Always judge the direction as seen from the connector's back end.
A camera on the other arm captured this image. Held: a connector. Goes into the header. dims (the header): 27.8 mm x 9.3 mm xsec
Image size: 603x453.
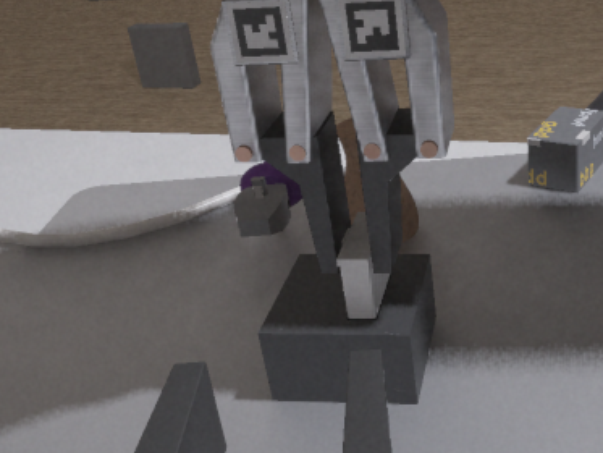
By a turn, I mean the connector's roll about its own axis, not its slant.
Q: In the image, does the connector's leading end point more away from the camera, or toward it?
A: away
